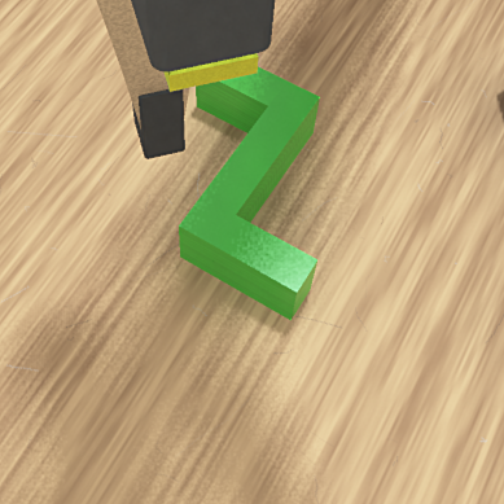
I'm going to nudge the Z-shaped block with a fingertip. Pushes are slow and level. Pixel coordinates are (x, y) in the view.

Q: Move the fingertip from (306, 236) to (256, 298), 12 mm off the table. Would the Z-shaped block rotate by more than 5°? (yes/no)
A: yes
